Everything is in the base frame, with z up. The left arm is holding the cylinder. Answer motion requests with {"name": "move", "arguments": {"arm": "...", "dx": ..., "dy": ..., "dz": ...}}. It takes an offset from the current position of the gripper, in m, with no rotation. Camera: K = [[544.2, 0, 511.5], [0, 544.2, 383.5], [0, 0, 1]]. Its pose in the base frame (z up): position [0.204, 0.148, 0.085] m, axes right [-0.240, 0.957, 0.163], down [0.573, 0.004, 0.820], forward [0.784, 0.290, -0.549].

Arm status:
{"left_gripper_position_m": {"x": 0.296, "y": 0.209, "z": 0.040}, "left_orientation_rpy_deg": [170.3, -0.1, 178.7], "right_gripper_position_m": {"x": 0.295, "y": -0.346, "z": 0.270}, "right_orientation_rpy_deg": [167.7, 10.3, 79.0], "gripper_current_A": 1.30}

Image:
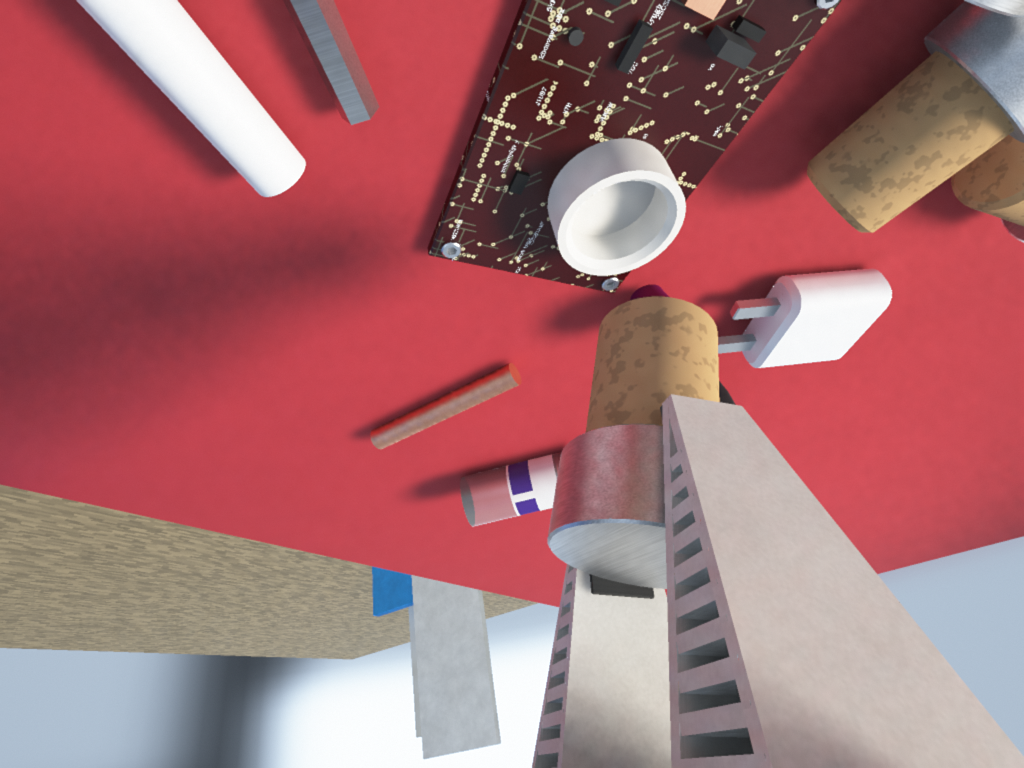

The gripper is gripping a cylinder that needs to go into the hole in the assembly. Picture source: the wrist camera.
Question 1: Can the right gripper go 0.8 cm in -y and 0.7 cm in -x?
{"name": "move", "arguments": {"arm": "right", "dx": -0.007, "dy": -0.008, "dz": 0.000}}
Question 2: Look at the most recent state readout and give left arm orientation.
[170.3, -0.1, 178.7]
